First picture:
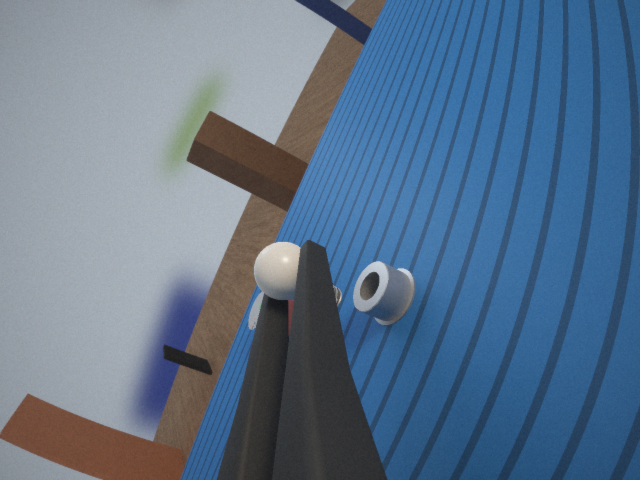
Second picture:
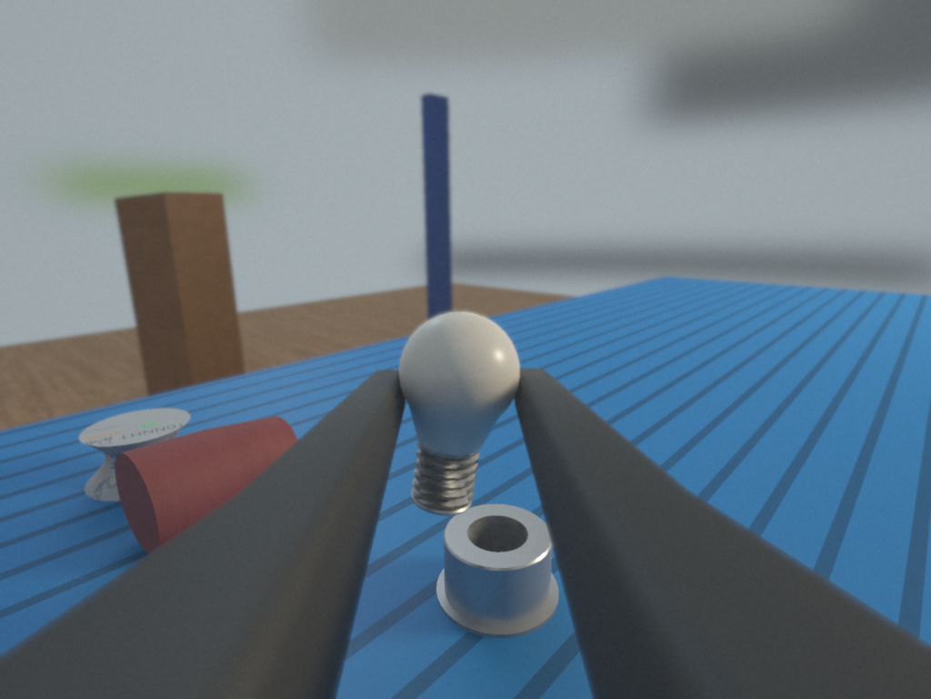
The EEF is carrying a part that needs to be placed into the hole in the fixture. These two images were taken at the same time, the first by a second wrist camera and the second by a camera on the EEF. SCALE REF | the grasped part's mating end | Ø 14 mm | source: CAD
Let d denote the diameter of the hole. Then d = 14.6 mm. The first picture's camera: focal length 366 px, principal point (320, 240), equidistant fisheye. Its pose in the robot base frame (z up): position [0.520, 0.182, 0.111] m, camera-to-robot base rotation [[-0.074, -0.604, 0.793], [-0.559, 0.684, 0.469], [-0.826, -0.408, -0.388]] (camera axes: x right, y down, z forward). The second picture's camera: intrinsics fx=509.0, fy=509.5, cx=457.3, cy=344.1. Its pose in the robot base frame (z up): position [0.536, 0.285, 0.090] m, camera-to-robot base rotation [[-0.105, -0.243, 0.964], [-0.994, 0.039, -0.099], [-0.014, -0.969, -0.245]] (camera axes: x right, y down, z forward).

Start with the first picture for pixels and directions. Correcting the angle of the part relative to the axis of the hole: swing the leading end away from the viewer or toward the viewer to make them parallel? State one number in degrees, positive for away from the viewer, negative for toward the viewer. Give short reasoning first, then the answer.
If it were straight, the part would be seen about 61° from end-on
It's seen about 57° from end-on
Its rear end leans 61 - 57 = 4° toward the viewer, so its leading end points away from the viewer
Answer: -4
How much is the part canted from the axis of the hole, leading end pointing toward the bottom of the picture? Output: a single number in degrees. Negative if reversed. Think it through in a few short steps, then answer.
Leading end at (332, 301)
30 mm back along its center line: (282, 270)
If it were straight, that would be at (276, 278)
The difference has a component of 9.7 px toward the top of the picture
At about 2.3 px/mm, that's 9.7 / 2.3 = 4.2 mm
Its rear end leans asin(4.2 / 30) = 8° that way, so its leading end points toward the bottom of the picture
Answer: 8
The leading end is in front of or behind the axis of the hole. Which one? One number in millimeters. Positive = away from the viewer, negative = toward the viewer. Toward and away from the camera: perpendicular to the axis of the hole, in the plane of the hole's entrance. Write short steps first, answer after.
The first picture: leading end at (332, 301), hole at (369, 285)
The second picture: leading end at (441, 500), hole at (497, 532)
Let g be the gap along the axis, d the offset away from the first picture's camera, and s the offset downward in the first picture
s ≈ 13.9 mm
In the first picture it looks 12.6 mm out along the axis: 0.84 g + 0.54 d - 0.03 s = 12.6
In the second picture it looks -12.5 mm across the axis (right is positive): -0.74 d - 0.68 s = -12.5
Solving: g = 12.8 mm, d = 4.1 mm
Answer: 4.1
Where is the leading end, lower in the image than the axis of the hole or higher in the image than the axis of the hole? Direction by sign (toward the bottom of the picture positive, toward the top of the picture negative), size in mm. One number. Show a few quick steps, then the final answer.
Leading end at (332, 301), hole at (369, 285)
Gap along the axis ≈ 12.7 mm
Pushed straight in, it lands at (353, 310)
Its miss has a component of 28.8 px toward the bottom of the picture
Scale that way ≈ 2.08 px/mm
Offset = 28.8 / 2.08 = 13.8 mm
Answer: 13.8
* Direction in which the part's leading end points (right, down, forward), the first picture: [0.73, 0.53, 0.43]
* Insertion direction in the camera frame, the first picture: [0.83, 0.41, 0.39]
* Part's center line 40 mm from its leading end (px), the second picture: (466, 323)
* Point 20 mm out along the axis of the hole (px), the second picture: (497, 456)
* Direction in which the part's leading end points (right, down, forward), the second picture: [-0.14, 0.97, 0.20]
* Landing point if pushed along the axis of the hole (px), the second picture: (442, 550)
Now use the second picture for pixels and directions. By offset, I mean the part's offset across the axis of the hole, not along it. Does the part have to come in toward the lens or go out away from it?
out
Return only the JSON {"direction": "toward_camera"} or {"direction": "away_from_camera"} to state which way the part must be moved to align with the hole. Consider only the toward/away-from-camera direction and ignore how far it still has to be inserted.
{"direction": "away_from_camera"}
